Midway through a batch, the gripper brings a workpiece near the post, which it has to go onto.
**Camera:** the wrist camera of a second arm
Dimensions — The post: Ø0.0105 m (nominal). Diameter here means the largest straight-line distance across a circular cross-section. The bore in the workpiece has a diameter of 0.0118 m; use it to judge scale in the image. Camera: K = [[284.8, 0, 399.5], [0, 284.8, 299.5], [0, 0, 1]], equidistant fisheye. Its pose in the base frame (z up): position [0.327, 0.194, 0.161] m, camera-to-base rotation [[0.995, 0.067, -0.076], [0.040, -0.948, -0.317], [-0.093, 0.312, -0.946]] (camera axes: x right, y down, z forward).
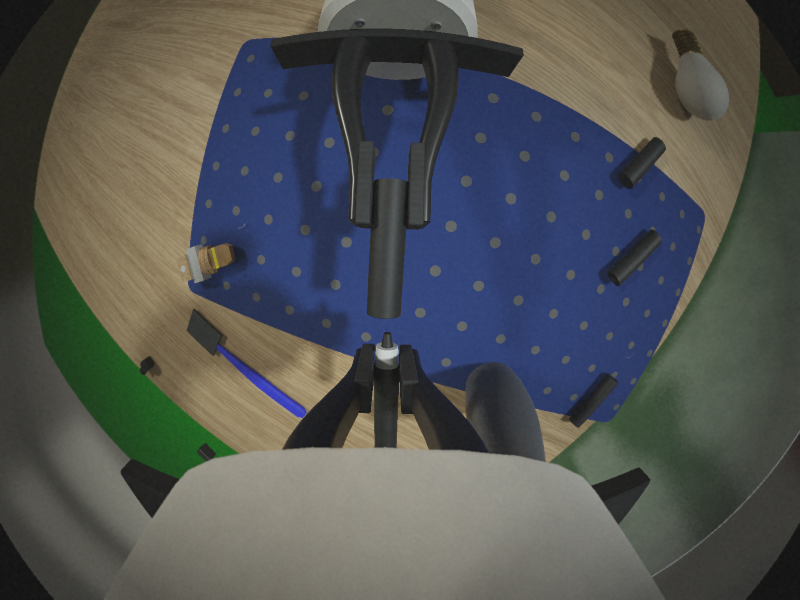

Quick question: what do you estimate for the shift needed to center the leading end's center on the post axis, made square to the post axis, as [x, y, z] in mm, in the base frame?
[2.1, 0.2, 2.2]
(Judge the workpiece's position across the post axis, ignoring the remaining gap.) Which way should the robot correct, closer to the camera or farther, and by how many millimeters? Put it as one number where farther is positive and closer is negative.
-2.5 mm
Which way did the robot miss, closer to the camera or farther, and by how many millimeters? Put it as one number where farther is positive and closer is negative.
+2.5 mm
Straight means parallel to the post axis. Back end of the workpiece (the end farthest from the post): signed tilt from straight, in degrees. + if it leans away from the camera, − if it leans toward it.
2°
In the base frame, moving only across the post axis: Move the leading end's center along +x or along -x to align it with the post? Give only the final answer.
+x
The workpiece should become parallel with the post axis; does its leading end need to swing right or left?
right
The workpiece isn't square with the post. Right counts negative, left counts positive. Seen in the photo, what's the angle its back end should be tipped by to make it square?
2°
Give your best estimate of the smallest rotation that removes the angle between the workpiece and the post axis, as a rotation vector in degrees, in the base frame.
[3, 0, 1]
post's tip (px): (387, 333)
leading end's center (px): (383, 314)
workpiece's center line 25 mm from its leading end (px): (386, 254)
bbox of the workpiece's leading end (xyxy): [366, 310, 400, 319]
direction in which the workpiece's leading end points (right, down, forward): [-0.06, 0.98, 0.20]
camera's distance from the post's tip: 12.0 cm
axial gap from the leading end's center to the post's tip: 7.5 mm
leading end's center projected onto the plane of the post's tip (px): (383, 331)
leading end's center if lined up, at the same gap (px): (387, 316)
